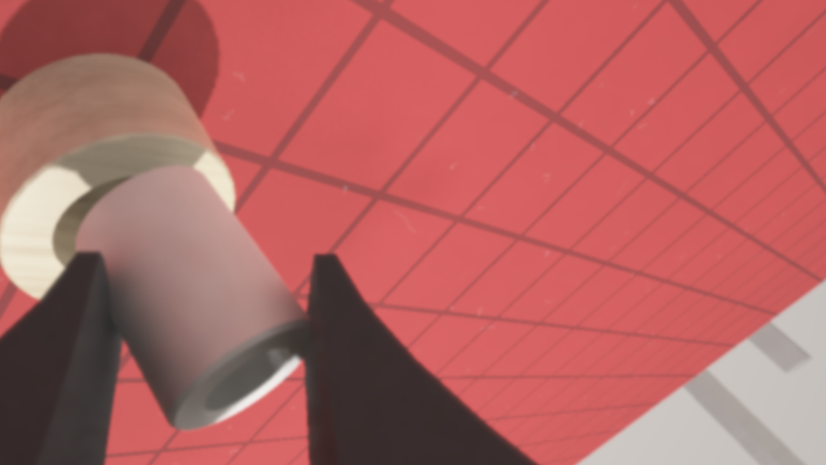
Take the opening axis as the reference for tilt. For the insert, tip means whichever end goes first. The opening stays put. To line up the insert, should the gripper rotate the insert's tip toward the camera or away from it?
Rotate the tip 8° away from the camera.
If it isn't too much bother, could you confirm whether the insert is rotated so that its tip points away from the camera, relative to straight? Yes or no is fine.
No
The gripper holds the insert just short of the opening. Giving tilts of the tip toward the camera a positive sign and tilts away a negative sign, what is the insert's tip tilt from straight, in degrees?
+8°
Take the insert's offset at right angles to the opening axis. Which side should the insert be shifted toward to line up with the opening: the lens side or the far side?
the far side
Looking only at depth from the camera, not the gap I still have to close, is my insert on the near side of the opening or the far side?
It's on the near side.
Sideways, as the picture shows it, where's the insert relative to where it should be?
Too far right
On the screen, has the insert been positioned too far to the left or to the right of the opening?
It has been positioned too far to the right.
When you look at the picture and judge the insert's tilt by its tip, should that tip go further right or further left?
The tip should go further right.
